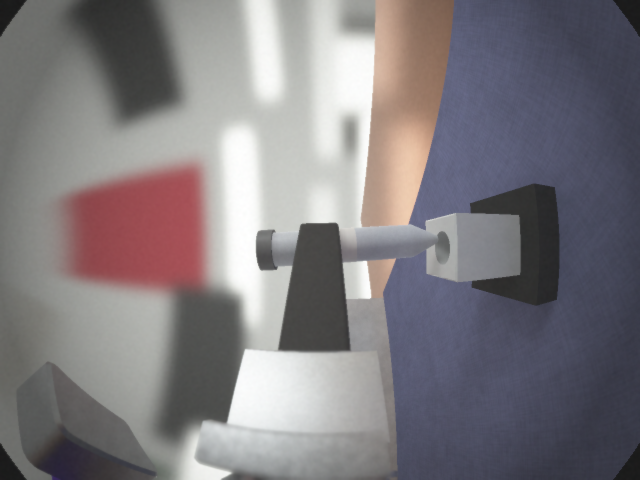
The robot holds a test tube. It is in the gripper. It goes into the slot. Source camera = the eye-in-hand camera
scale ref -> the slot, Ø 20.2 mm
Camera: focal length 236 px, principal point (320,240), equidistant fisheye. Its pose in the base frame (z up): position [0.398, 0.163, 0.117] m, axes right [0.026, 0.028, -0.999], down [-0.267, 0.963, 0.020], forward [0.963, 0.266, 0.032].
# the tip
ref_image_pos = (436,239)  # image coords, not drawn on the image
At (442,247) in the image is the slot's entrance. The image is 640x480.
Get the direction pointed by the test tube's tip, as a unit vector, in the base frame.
[0.05, -0.03, -1.00]
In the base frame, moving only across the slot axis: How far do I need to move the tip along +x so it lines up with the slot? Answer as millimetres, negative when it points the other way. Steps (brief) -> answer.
Move down in the image ≈ 5.4 mm, along [-0.29, 0.96, 0.00]
Move farther from the camera ≈ -2.7 mm, along [0.96, 0.29, 0.00]
x: 5.4 × -0.29 + -2.7 × 0.96 = -4.2 mm
=> -4.2
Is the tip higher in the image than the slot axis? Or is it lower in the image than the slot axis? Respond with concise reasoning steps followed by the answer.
Tip at (436,239), slot at (442,247)
Gap along the axis ≈ 2.4 mm
Pushed straight in, it lands at (439,239)
Its miss has a component of 9.0 px up in the image
Scale that way ≈ 1.66 px/mm
Offset = 9.0 / 1.66 = 5.4 mm
=> Higher
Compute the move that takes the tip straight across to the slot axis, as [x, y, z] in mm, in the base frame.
[-4.1, 4.4, 0.0]
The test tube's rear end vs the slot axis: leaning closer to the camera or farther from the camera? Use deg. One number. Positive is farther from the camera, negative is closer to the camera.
-2
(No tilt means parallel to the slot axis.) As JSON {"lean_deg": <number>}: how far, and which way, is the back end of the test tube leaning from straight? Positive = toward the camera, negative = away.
{"lean_deg": 2}
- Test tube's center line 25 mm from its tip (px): (399,241)
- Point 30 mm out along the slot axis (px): (395,249)
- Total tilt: 3°
